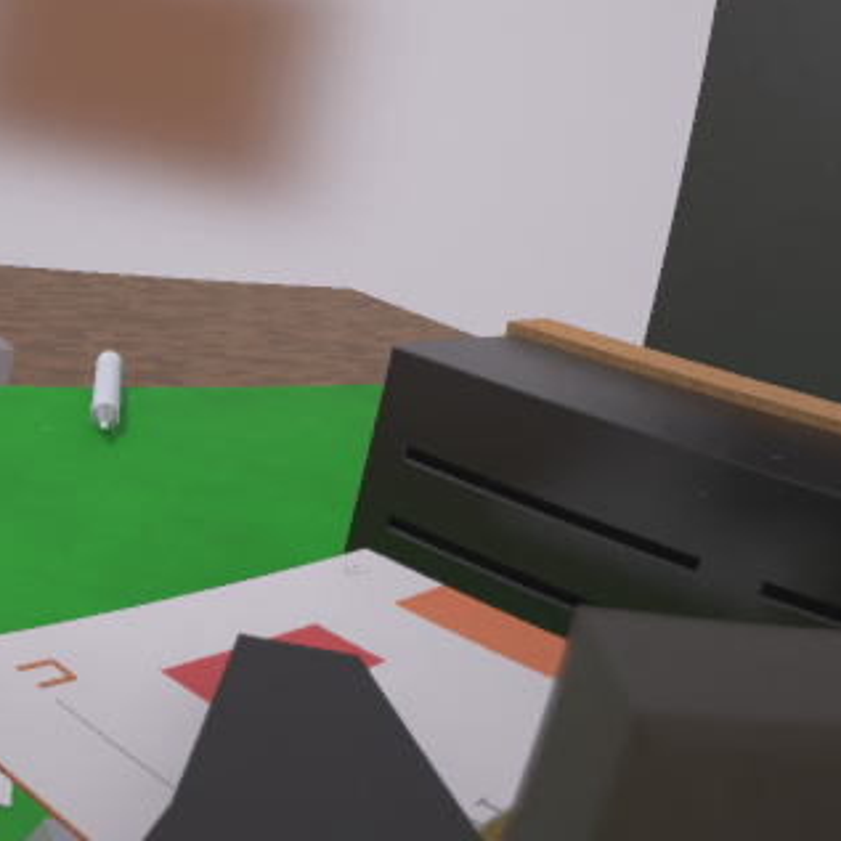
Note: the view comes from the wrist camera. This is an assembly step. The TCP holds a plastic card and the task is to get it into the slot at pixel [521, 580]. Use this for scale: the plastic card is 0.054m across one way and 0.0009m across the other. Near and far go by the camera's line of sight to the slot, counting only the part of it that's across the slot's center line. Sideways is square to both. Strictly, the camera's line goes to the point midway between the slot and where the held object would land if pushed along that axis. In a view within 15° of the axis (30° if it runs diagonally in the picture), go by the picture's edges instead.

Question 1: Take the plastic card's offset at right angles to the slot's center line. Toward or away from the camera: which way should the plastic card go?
Away from the camera
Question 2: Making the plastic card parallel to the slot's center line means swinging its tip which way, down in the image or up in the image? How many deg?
0°
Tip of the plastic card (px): (510, 618)
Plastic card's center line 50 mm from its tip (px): (288, 712)
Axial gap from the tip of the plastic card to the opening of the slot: 19.1 mm
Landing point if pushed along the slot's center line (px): (570, 589)
